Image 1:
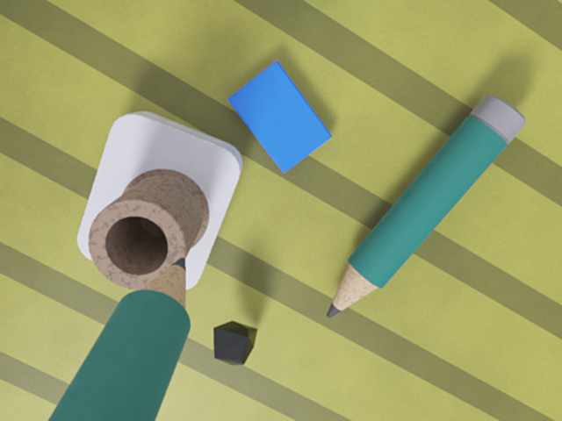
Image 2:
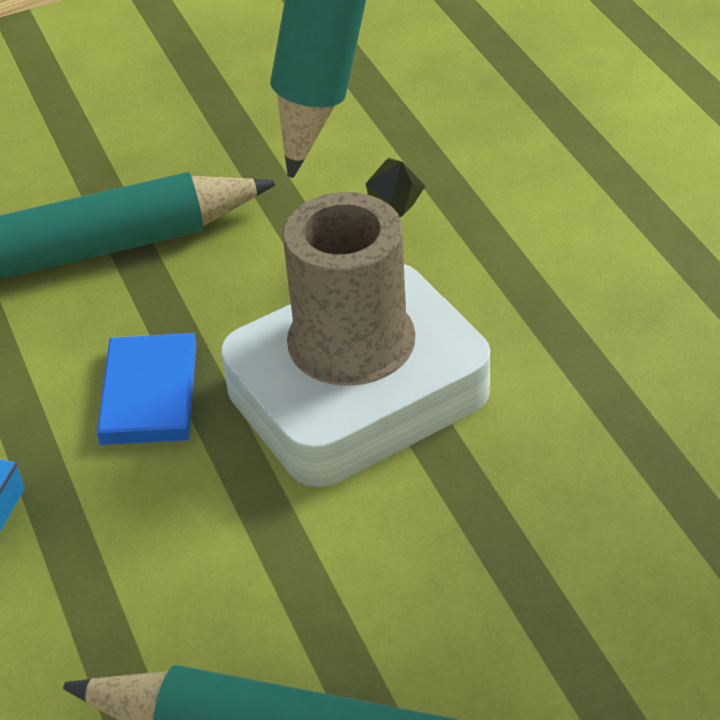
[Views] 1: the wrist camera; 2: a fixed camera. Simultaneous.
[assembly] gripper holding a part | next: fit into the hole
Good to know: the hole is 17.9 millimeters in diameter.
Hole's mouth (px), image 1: (136, 246)
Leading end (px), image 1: (182, 260)
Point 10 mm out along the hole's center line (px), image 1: (126, 258)
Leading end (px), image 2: (291, 175)
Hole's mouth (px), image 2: (342, 229)
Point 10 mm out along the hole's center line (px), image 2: (339, 195)
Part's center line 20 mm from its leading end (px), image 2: (305, 99)
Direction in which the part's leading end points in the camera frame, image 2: [-0.19, 0.78, 0.60]
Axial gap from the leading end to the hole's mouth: 8.9 mm
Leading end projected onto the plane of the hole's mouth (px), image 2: (294, 205)
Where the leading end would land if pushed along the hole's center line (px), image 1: (188, 248)

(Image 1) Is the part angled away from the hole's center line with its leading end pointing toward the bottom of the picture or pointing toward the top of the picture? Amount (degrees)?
15° up

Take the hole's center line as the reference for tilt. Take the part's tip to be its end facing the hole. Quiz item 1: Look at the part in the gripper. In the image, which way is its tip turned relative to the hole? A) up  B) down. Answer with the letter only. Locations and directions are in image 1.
A

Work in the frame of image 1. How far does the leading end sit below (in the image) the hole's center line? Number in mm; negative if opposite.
0.8

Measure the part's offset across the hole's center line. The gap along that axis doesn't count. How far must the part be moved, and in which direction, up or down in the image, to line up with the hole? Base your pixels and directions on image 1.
0.8 mm up

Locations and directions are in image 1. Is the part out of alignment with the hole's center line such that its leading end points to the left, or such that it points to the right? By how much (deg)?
7° right

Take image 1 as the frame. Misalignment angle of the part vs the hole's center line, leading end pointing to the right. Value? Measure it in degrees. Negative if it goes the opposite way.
7

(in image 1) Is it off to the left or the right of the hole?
right
